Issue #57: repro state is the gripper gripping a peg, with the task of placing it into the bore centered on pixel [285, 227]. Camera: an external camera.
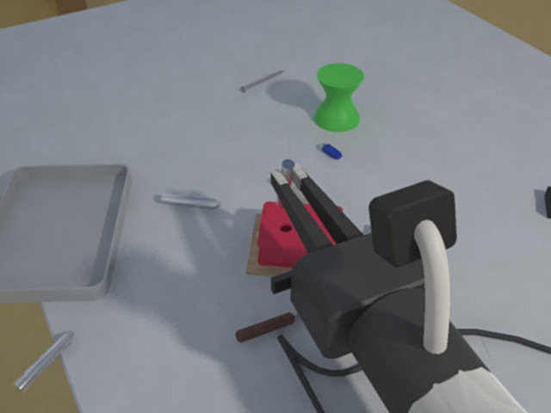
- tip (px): (281,207)
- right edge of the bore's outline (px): (292,227)
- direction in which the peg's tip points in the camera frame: [-0.07, 0.59, 0.80]
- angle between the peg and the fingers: 79°
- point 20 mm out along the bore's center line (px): (285,212)
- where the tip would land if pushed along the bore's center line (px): (281,221)
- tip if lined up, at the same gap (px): (285,213)
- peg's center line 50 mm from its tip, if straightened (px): (282,165)

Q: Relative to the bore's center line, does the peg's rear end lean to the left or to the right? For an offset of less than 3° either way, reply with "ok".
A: right

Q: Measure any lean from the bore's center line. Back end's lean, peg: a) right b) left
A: a

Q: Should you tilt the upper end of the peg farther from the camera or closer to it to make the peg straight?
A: farther

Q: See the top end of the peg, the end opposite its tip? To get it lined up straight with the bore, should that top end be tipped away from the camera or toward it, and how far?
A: Away from the camera, 11 degrees.

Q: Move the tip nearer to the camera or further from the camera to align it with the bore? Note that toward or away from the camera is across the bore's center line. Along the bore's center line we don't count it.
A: nearer

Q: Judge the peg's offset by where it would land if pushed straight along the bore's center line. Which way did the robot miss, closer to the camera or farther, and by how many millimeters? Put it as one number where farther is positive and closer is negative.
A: +8.0 mm
